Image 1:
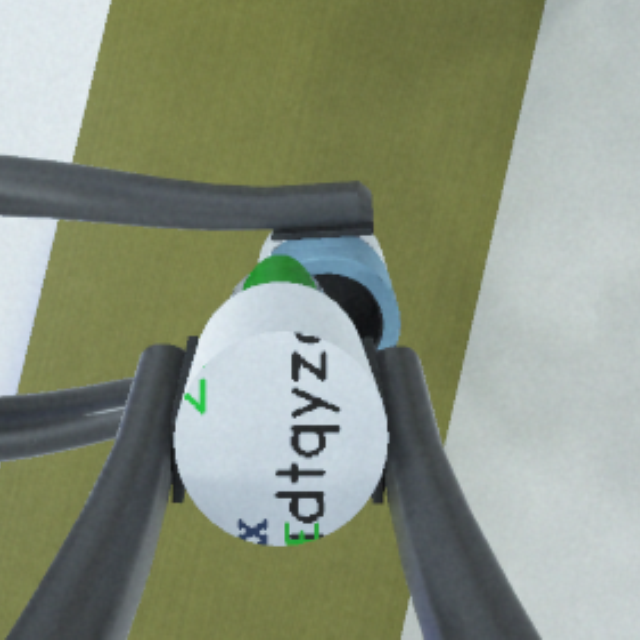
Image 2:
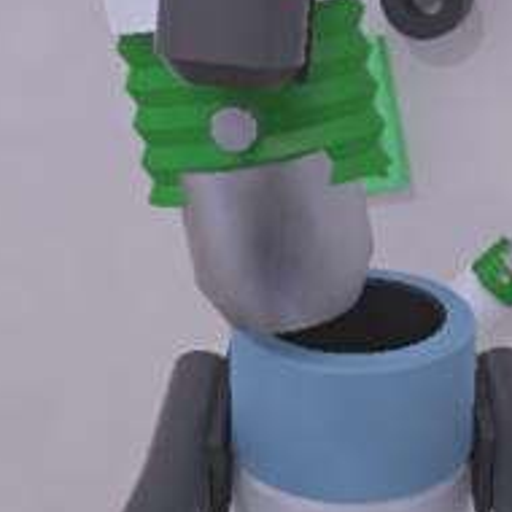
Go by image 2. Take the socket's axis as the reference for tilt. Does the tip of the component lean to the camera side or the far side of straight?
It leans to the camera side, by 2°.
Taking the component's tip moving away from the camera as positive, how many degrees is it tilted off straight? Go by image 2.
-2°
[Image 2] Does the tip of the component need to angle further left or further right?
Further left
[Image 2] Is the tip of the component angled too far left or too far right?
Too far right
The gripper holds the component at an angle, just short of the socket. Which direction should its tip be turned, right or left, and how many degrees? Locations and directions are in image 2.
Left, 11 degrees
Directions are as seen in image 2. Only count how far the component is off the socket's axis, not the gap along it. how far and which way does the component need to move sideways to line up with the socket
5.4 mm right
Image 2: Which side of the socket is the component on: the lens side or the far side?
the lens side
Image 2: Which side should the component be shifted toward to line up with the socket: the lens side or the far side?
the far side
